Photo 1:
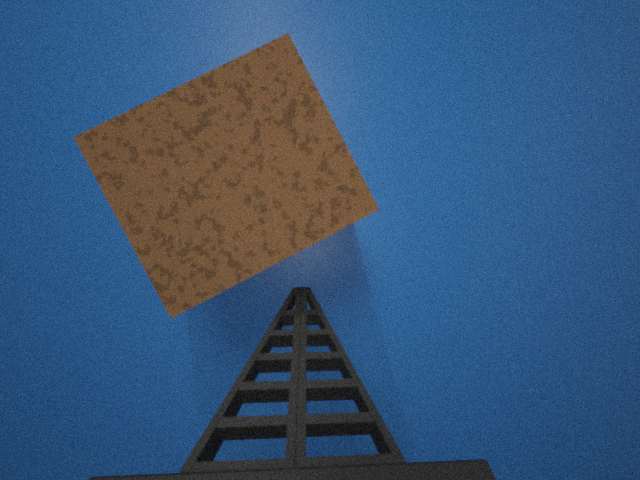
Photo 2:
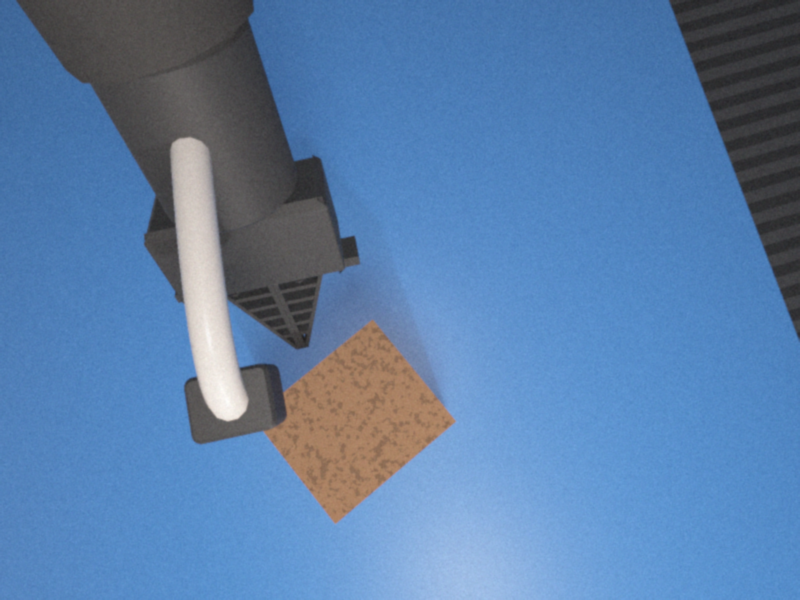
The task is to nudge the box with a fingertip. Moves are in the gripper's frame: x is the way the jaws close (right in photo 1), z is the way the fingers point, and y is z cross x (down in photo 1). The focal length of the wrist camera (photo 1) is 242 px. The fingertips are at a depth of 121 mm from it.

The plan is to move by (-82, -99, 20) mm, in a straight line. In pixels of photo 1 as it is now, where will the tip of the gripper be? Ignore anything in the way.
(37, 33)

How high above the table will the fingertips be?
73 mm

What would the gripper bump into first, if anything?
The box

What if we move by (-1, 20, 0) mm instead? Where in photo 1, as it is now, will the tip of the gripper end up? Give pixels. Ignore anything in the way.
(301, 317)

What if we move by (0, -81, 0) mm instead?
(294, 107)

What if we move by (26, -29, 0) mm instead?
(360, 244)

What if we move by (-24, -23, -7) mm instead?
(241, 267)

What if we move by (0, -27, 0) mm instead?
(300, 248)

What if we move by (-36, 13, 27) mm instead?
(244, 273)

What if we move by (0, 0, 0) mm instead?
(300, 291)
